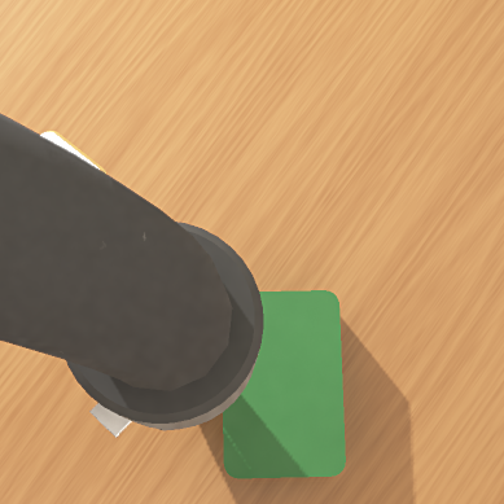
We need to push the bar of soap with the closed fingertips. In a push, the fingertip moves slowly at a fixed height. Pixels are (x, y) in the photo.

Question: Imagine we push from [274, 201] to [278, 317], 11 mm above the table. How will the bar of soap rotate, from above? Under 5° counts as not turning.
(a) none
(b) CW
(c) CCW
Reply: a
